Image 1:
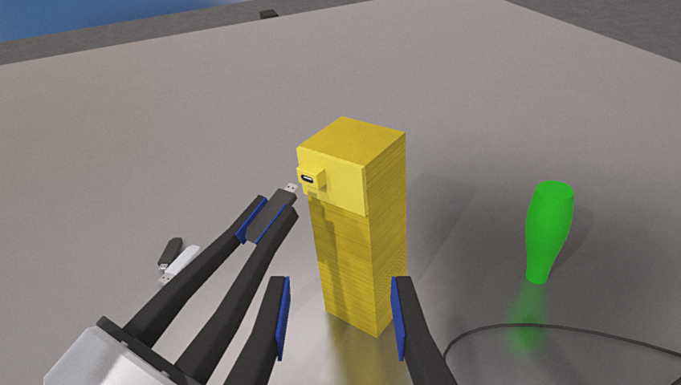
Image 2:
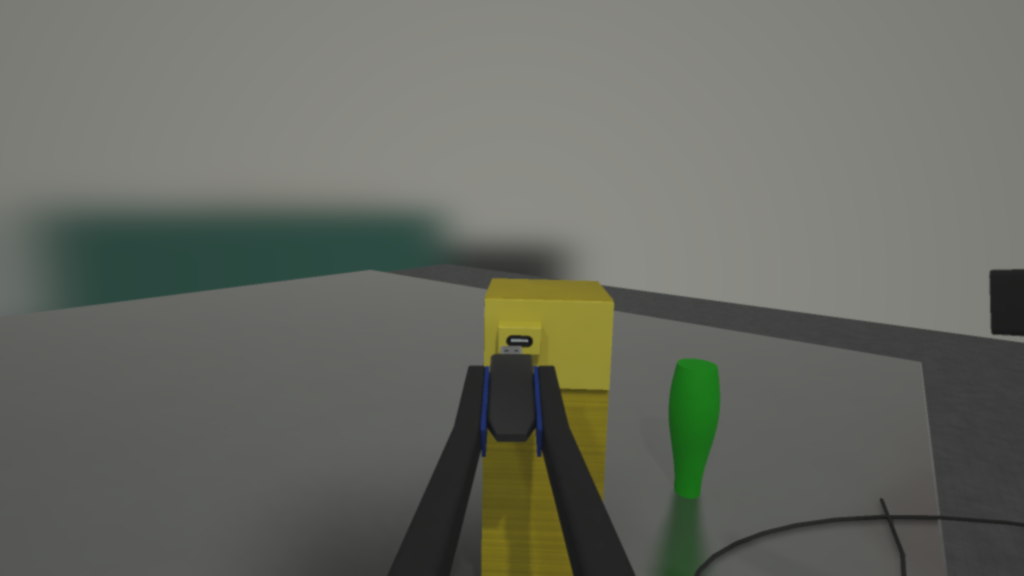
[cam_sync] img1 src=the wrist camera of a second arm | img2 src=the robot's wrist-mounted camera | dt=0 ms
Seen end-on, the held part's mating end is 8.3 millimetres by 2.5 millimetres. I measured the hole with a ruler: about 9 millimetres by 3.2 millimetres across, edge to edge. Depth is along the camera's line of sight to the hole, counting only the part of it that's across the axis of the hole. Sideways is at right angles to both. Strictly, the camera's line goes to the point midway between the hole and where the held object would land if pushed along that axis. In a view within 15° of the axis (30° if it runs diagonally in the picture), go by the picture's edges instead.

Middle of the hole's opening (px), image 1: (307, 178)
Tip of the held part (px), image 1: (294, 184)
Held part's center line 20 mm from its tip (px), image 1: (276, 208)
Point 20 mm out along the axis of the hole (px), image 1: (286, 194)
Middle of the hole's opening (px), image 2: (519, 341)
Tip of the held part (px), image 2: (511, 348)
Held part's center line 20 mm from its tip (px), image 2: (511, 381)
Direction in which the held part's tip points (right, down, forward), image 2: [0.00, -0.44, 0.90]
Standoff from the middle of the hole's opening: 0.93 cm
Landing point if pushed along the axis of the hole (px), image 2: (512, 341)
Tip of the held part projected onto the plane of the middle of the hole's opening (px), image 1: (303, 177)
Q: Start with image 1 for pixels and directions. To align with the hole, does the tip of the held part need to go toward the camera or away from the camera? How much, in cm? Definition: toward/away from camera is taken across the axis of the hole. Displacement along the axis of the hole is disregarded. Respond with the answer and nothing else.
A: Toward, 0.22 cm
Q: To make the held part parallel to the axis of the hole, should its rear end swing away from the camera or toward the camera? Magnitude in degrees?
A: Toward, 10°
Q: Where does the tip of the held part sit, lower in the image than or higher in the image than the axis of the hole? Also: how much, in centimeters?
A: Higher, 0.19 cm
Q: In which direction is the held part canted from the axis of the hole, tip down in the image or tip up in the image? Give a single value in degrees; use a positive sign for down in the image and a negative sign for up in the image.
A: -14
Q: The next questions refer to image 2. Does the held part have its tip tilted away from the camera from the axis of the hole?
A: No
